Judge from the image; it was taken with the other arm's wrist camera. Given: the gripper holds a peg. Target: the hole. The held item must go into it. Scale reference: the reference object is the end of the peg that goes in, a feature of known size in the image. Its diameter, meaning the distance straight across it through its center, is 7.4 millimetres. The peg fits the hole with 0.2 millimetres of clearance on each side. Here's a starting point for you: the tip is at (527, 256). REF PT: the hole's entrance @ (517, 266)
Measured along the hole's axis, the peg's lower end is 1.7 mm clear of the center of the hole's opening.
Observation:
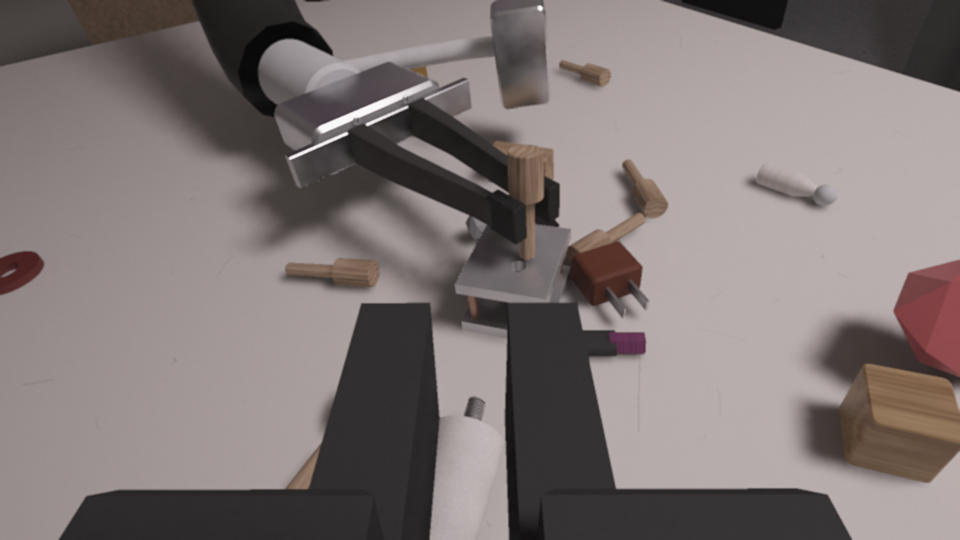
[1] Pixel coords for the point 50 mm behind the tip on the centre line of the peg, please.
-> (525, 158)

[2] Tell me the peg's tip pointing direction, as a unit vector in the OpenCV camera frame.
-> [0.06, 0.84, 0.54]

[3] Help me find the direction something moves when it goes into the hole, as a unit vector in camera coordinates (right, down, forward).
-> [0.10, 0.75, 0.66]

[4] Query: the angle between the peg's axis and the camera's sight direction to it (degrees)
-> 58 deg

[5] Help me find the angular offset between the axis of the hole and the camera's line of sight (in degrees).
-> 48 deg

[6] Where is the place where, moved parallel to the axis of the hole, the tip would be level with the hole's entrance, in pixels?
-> (527, 259)

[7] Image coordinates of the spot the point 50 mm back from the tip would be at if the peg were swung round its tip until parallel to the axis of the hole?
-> (522, 166)

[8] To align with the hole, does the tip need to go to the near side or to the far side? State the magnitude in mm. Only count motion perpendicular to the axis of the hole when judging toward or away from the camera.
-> Near side, 4.7 mm

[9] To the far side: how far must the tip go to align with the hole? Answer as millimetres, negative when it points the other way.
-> -4.7

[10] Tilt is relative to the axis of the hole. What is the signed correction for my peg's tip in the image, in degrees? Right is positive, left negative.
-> 2°

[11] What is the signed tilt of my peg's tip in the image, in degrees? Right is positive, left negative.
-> -2°

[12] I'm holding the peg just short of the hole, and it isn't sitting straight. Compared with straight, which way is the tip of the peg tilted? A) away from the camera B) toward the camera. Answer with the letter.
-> B

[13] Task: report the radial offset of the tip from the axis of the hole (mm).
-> 6.8 mm
